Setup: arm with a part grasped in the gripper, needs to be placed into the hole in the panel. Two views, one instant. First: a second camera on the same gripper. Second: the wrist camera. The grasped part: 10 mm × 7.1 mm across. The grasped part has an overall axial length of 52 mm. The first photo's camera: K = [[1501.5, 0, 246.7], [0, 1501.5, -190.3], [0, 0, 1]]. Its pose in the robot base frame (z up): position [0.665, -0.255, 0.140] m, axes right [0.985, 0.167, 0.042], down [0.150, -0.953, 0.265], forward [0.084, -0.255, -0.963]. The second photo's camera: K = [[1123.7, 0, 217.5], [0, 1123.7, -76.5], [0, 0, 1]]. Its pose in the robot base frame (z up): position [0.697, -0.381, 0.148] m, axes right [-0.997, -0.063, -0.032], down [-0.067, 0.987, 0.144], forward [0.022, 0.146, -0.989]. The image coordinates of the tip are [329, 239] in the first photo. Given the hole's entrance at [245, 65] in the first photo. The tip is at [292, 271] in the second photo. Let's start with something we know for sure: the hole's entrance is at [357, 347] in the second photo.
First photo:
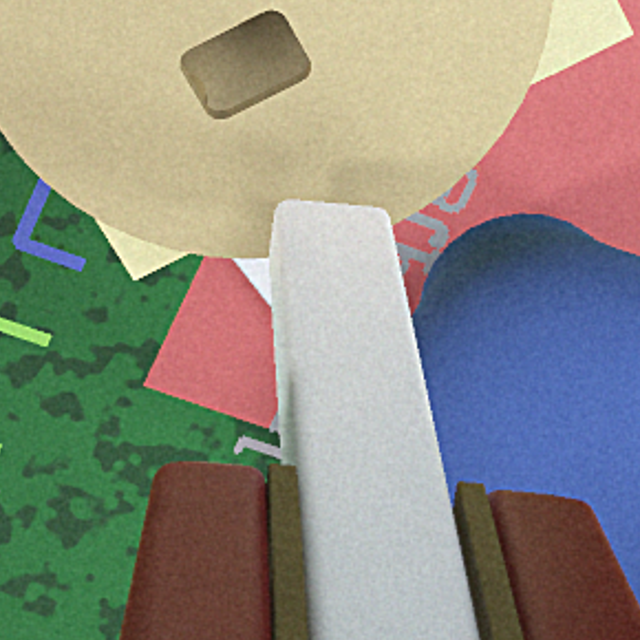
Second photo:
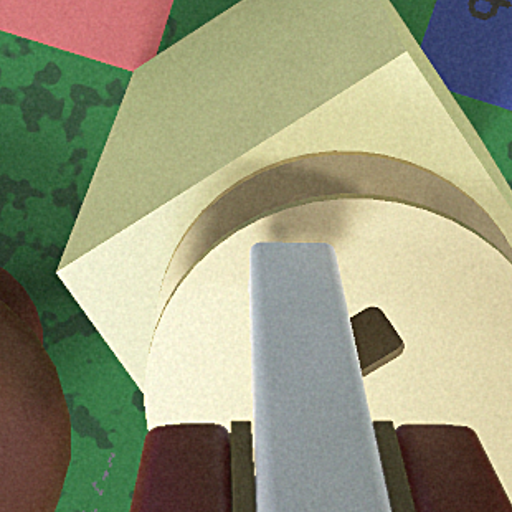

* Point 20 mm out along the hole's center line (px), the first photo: [256, 180]
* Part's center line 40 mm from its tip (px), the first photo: [378, 599]
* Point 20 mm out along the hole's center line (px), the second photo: [374, 445]
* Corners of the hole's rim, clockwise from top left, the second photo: [305, 344], [376, 301], [409, 350], [338, 392]
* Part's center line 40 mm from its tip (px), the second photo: [318, 492]
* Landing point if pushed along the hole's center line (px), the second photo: [290, 248]
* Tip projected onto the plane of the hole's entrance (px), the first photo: [322, 201]

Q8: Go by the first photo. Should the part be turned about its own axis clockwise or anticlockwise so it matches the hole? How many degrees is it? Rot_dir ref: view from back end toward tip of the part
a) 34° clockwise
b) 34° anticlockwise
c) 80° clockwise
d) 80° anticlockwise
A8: b

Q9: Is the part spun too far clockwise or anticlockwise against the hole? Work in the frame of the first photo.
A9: clockwise

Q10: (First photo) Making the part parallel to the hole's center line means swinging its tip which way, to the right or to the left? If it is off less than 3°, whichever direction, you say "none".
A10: none

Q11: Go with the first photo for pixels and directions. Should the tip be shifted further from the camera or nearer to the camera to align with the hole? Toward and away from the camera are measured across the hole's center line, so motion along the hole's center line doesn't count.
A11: Nearer

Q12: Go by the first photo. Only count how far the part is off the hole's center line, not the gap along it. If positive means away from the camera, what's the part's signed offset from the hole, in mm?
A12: +14 mm

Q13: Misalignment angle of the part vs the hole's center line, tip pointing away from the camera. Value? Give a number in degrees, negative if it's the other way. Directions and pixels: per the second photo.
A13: 0
